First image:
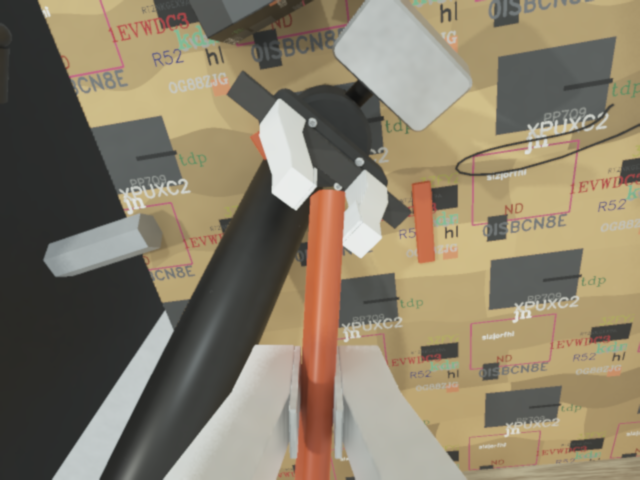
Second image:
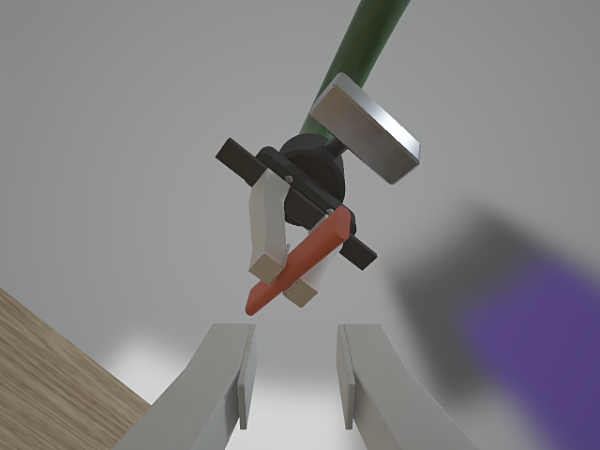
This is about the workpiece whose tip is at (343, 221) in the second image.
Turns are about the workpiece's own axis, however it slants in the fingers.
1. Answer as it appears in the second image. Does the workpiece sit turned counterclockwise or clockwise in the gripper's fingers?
Counterclockwise

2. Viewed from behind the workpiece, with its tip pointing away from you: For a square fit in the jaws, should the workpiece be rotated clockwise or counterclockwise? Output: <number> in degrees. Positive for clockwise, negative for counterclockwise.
-10

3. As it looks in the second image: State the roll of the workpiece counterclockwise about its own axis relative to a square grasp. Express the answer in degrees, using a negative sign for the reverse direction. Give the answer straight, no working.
10

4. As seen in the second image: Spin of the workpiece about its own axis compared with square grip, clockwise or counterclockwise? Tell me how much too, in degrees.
10 degrees counterclockwise
